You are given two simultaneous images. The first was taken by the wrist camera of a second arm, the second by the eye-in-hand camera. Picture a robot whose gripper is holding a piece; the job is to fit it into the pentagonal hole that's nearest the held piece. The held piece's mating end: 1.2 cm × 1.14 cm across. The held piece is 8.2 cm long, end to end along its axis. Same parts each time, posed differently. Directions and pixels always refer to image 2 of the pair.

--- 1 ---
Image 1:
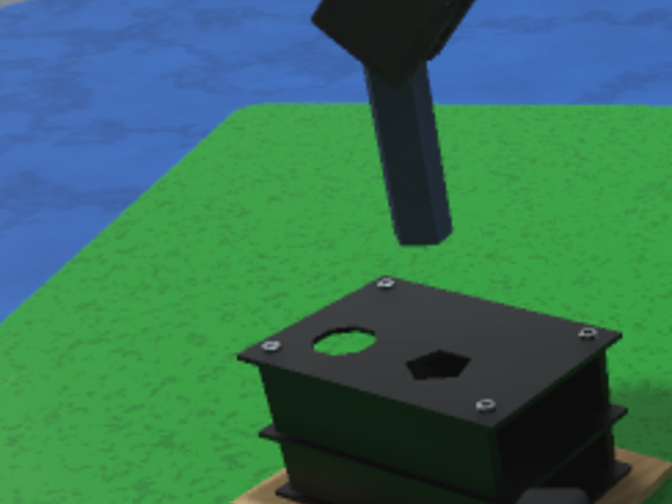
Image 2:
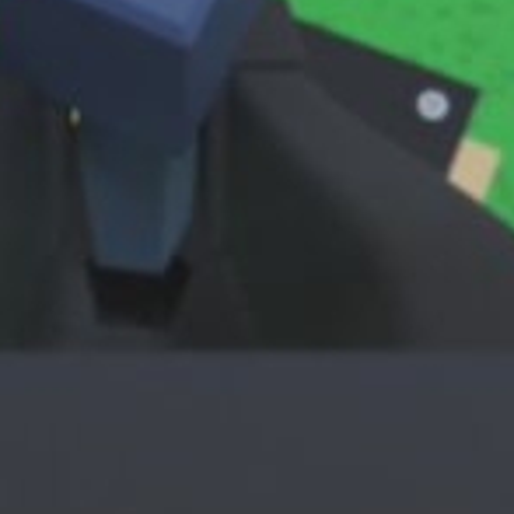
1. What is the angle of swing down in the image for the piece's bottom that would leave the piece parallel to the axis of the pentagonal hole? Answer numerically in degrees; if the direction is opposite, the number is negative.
0

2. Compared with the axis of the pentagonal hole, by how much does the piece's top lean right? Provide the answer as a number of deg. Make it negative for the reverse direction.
0
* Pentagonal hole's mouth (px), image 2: (137, 280)

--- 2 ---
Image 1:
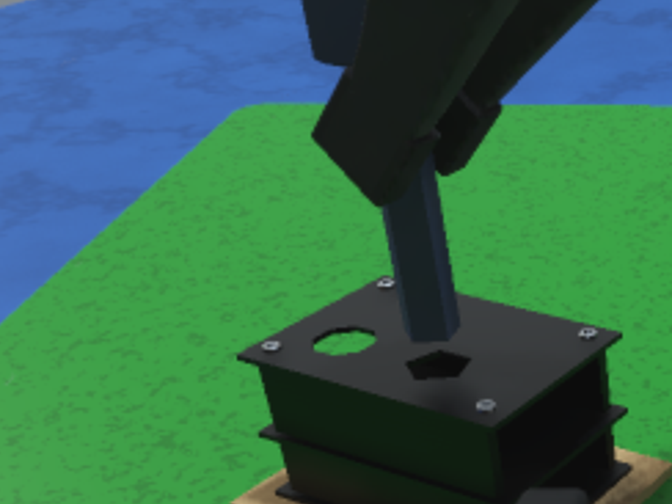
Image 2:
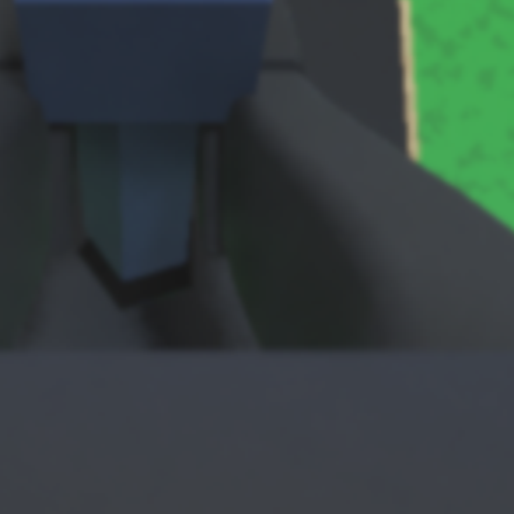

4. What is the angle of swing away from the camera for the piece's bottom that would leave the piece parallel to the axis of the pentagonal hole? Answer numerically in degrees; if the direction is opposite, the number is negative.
0

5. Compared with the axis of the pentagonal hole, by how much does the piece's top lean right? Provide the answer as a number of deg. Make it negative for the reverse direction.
0
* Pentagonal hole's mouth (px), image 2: (140, 250)

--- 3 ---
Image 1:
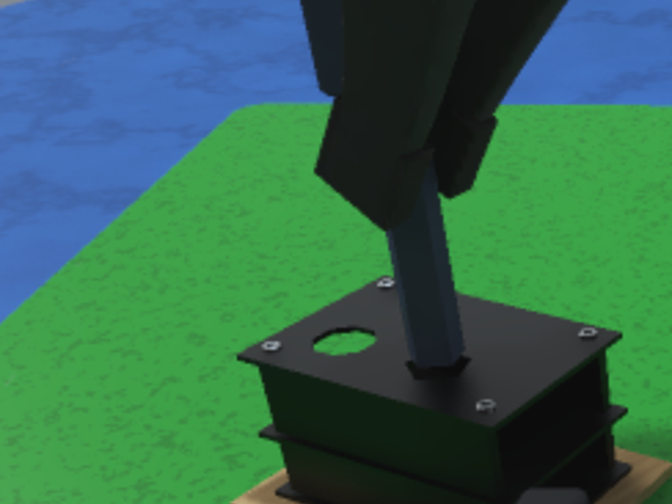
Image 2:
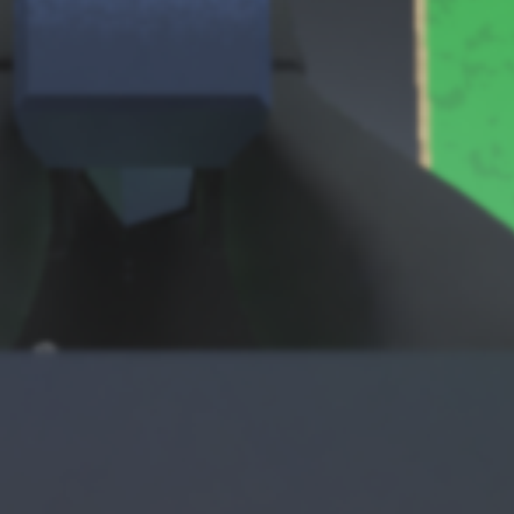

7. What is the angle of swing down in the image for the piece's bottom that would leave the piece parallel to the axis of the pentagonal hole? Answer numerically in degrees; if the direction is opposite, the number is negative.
0

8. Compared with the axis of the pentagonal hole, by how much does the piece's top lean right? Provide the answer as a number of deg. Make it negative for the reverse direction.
0
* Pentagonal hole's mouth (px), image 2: (141, 176)

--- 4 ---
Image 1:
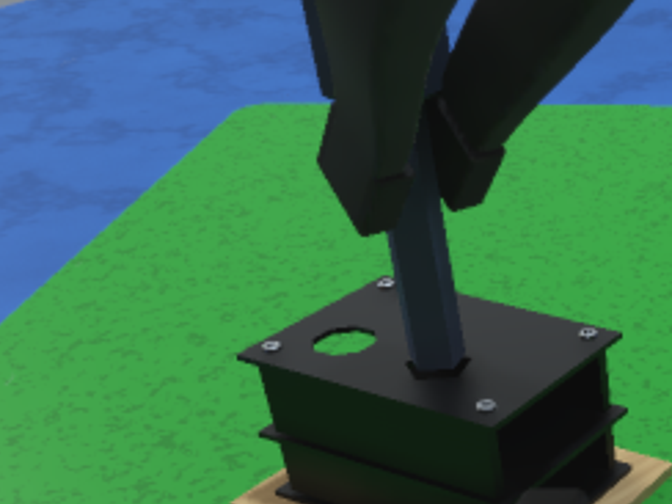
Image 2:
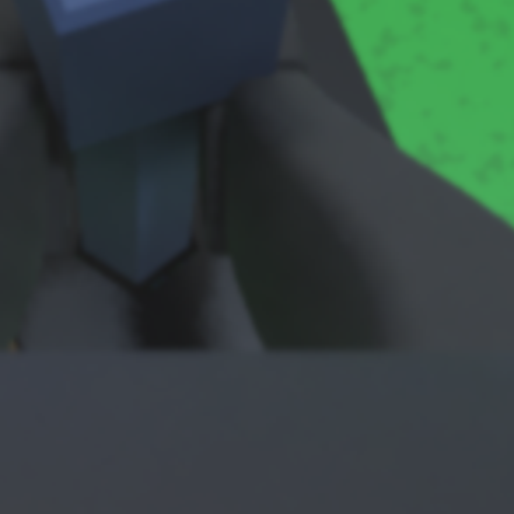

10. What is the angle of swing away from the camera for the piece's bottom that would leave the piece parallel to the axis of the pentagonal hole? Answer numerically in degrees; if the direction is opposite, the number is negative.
0

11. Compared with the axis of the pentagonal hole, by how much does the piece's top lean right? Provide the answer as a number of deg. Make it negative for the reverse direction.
0
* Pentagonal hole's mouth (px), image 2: (135, 233)

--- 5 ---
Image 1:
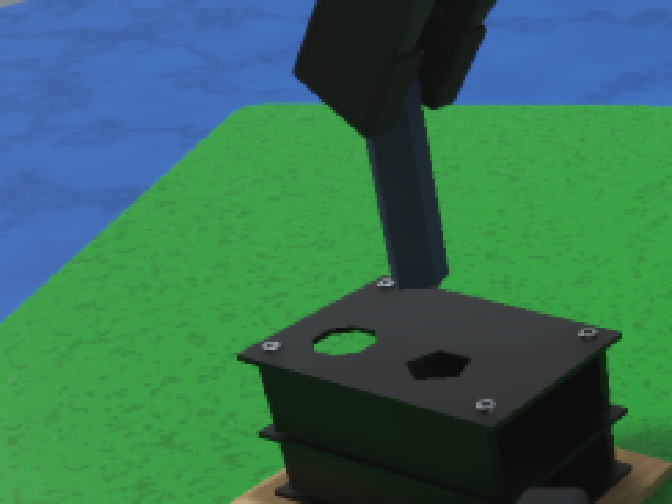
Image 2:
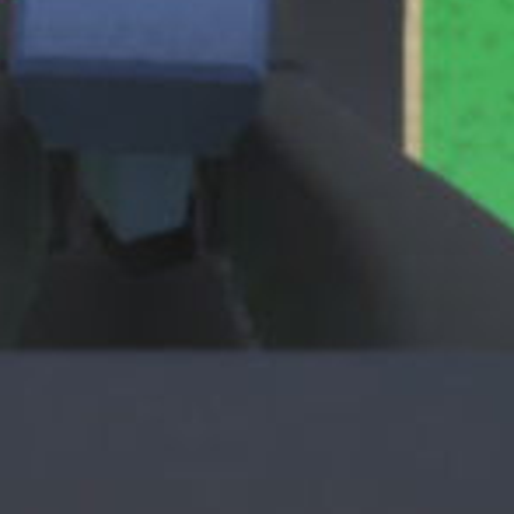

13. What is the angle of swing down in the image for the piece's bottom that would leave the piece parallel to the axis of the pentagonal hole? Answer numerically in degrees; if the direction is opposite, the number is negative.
0

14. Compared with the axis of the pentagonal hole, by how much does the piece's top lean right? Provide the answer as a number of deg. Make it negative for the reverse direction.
0
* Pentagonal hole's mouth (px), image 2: (146, 225)
